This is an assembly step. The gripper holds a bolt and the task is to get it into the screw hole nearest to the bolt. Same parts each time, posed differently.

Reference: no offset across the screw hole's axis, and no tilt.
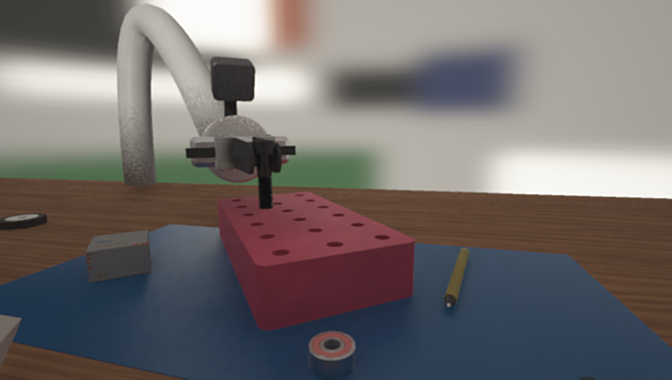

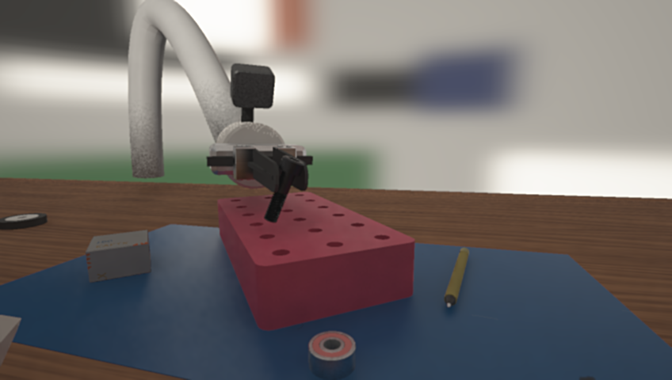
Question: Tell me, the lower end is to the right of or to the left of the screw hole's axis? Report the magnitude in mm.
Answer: right, 2.5 mm
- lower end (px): (270, 219)
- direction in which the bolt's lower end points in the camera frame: [-0.39, 0.90, 0.18]

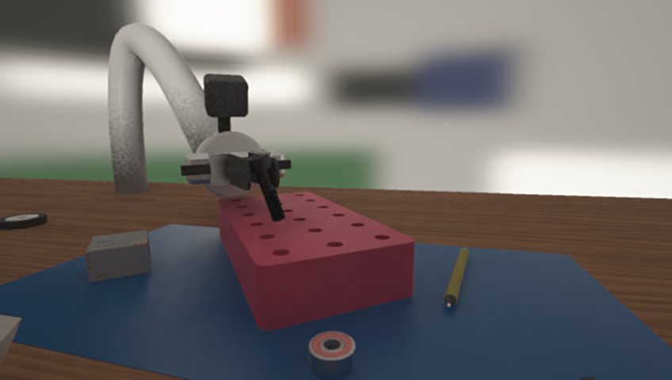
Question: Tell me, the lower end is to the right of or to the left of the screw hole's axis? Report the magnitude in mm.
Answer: right, 8.4 mm
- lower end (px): (278, 219)
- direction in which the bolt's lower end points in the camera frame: [0.27, 0.92, 0.28]

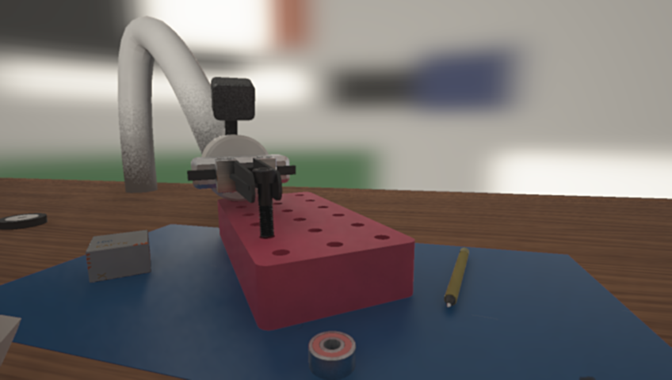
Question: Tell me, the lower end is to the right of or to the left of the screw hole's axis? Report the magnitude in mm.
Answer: 0.0 mm
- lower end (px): (267, 235)
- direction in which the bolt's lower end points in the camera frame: [0.01, 0.98, 0.17]
